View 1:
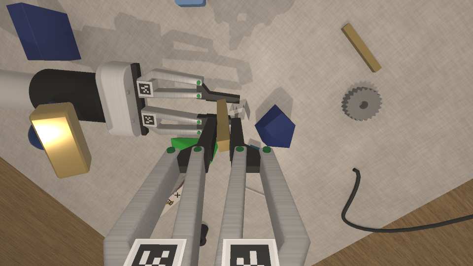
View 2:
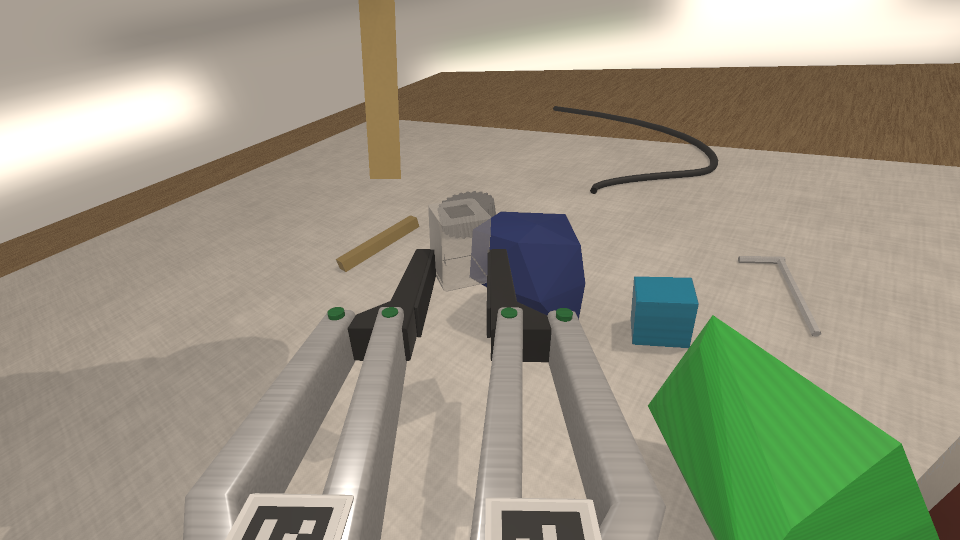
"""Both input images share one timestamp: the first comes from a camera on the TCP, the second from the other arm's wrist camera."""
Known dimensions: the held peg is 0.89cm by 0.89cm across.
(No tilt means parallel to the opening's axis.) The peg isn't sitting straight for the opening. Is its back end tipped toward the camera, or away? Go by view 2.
Away

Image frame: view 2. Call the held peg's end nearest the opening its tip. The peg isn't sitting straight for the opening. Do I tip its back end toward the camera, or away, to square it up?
Toward

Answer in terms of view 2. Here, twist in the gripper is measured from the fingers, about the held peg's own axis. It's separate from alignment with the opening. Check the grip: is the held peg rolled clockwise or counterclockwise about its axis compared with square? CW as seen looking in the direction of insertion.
Counterclockwise

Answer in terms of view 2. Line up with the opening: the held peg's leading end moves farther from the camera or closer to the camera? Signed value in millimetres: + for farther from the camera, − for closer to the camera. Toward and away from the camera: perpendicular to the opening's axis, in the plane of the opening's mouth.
13.2

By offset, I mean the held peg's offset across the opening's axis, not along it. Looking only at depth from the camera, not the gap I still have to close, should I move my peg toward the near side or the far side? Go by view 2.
Toward the far side.

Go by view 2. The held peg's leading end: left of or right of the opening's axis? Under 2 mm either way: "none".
Left

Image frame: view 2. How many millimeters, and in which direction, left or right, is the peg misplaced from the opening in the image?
23.4 mm, left

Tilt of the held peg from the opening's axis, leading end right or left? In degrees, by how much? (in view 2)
2 deg left

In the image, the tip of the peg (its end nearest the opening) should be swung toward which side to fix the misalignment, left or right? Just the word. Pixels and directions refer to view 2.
right
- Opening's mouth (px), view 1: [238, 116]
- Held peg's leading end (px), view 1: [221, 103]
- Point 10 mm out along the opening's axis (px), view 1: [237, 120]
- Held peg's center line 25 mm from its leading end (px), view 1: [222, 114]
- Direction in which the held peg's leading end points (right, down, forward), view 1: [-0.09, -0.52, 0.85]
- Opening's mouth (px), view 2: [458, 211]
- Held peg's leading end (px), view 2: [385, 176]
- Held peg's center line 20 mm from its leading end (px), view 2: [382, 105]
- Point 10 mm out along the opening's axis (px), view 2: [458, 185]
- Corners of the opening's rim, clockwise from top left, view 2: [442, 207], [466, 204], [475, 214], [450, 218]
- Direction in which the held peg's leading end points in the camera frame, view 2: [-0.04, 0.93, 0.37]
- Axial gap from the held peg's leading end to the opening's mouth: 18.9 mm
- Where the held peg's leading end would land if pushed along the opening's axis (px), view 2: [391, 231]
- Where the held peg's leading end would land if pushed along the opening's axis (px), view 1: [225, 97]

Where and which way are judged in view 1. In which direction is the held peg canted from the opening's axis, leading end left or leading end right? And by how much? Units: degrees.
12 deg left

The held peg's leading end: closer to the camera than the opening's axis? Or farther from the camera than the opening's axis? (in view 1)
Closer
